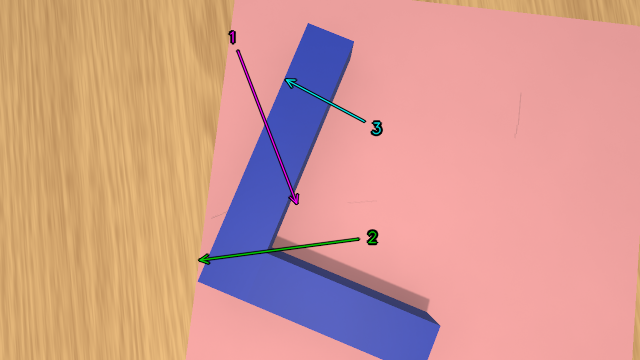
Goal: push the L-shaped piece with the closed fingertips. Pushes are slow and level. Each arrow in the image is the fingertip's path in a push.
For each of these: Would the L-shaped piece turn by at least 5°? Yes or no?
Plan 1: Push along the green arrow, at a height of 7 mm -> Yes
